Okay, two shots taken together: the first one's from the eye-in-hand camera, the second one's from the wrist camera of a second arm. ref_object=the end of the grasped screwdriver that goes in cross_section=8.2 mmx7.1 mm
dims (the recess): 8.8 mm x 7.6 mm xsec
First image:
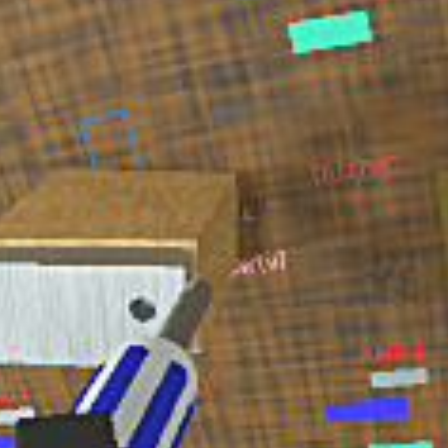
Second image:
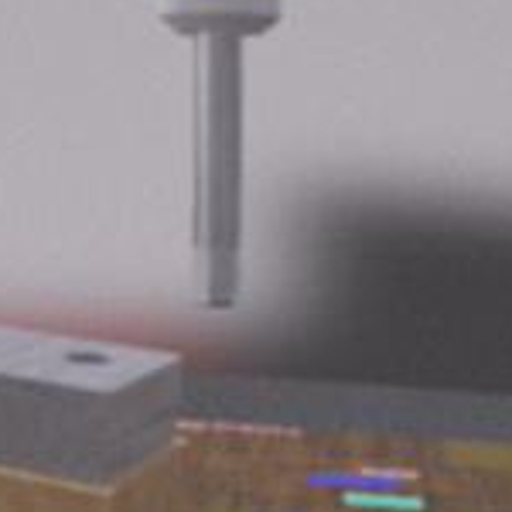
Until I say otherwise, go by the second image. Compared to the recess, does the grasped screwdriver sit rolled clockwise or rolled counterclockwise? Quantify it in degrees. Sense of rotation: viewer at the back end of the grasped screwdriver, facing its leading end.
Hard to tell from this view: somewhere between 12° clockwise and 22° counterclockwise. I'd look again from closer, or from another side.

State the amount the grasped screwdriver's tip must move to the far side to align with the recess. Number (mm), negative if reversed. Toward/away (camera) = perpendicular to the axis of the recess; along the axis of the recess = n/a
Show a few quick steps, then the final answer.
The second image: leading end at (216, 304), recess at (87, 358)
The first image: leading end at (199, 290), recess at (142, 310)
Let g be the gap along the axis, d the offset away from the second image's camera, and s the offset to the right in the second image
s ≈ 21.3 mm
In the second image it looks 11.1 mm out along the axis: 0.98 g + 0.22 d - 0.01 s = 11.1
In the first image it looks -11.3 mm out along the axis: 0.46 g - 0.64 d - 0.62 s = -11.3
Solving: g = 10.5 mm, d = 4.6 mm
=> -4.6

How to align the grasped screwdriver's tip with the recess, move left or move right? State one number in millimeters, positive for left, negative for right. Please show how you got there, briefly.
Leading end at (216, 304), recess at (87, 358)
Gap along the axis ≈ 10.6 mm
Pushed straight in, it lands at (210, 363)
Its miss has a component of 123.3 px right
Scale that way ≈ 5.79 px/mm
Offset = 123.3 / 5.79 = 21.3 mm
=> 21.3
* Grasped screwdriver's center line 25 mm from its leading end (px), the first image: (178, 329)
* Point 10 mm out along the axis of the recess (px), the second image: (91, 301)
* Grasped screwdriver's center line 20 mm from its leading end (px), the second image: (218, 189)
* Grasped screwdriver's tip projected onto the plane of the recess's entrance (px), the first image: (204, 275)
